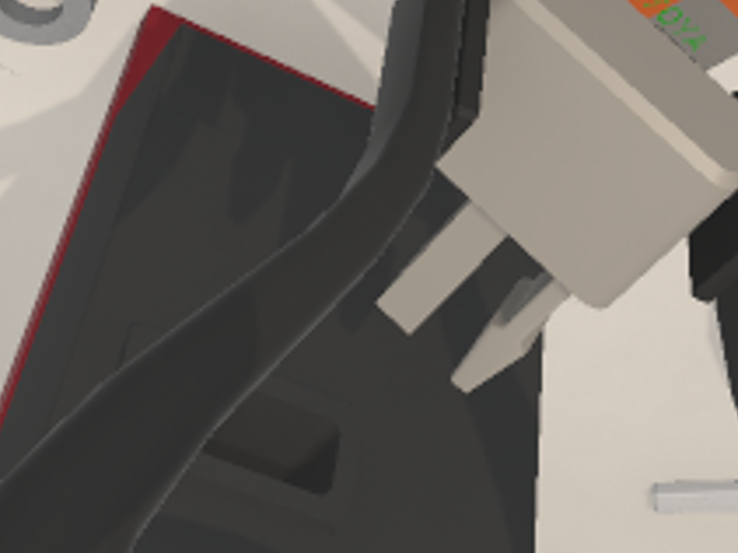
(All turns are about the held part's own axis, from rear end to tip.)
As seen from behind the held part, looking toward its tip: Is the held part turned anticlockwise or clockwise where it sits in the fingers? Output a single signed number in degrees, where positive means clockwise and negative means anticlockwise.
26

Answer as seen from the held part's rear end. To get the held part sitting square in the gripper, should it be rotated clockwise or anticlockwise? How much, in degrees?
26 degrees anticlockwise

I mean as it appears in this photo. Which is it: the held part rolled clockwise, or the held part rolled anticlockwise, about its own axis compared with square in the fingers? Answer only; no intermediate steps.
clockwise

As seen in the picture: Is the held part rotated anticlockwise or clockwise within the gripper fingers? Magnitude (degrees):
26 degrees clockwise
